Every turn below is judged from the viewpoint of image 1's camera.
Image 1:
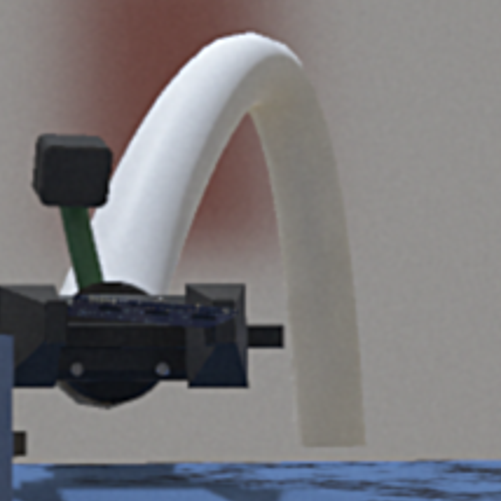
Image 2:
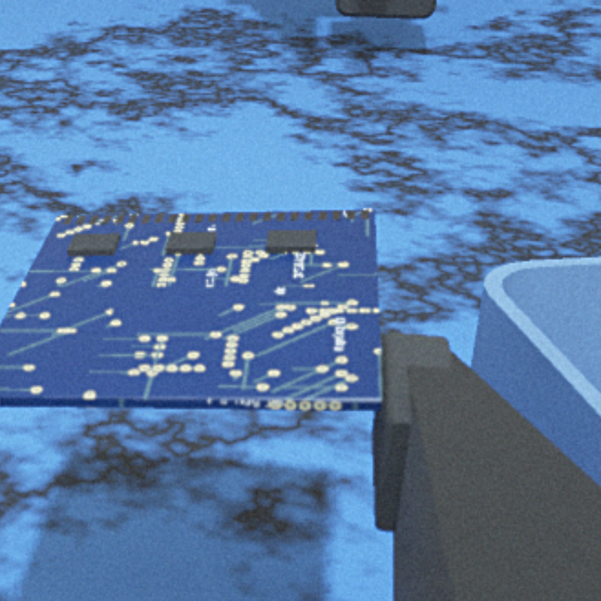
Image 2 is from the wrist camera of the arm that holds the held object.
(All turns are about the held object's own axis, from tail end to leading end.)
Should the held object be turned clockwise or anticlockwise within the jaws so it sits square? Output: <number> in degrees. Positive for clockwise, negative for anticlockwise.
-5
